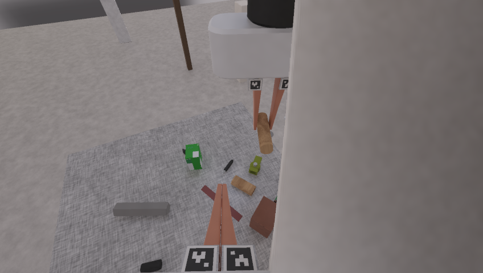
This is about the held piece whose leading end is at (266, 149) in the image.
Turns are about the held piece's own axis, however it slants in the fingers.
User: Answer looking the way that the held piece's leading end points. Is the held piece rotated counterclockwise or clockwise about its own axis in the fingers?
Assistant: clockwise
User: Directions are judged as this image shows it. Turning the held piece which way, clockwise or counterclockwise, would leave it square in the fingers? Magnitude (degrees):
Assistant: clockwise, 11 deg
